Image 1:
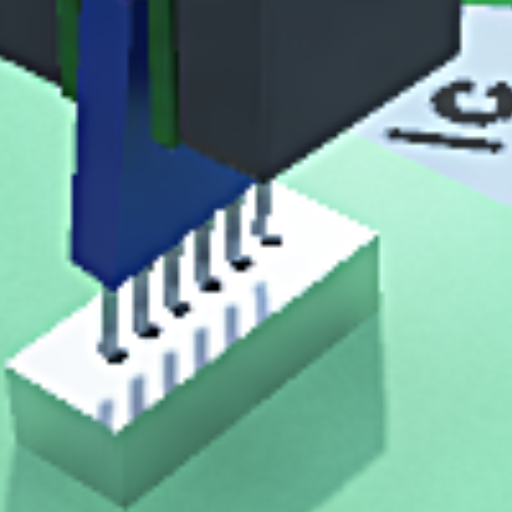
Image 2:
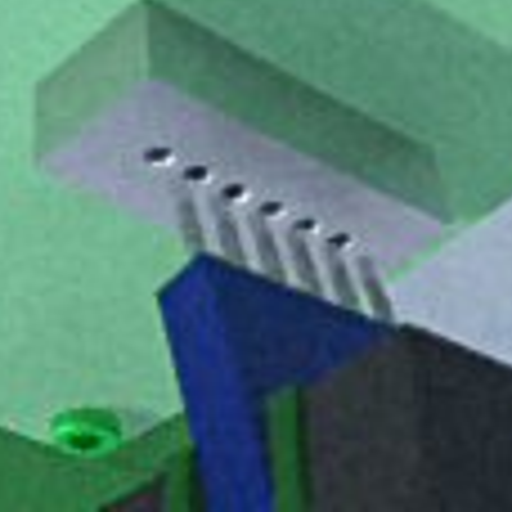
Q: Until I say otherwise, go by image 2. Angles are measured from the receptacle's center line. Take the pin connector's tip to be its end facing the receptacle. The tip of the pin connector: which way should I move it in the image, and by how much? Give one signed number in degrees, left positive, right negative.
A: -8°
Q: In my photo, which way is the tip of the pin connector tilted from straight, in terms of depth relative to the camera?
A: Away from the camera
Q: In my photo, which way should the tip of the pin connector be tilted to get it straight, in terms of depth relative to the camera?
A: Toward the camera
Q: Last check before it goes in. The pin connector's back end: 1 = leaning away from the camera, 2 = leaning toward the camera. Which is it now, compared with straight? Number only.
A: 2
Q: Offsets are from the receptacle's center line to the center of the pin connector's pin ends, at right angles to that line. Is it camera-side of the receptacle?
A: No.
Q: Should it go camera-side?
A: Yes.
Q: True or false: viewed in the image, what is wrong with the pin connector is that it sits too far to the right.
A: True
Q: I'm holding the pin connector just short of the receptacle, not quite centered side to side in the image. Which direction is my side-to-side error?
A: Rightward.
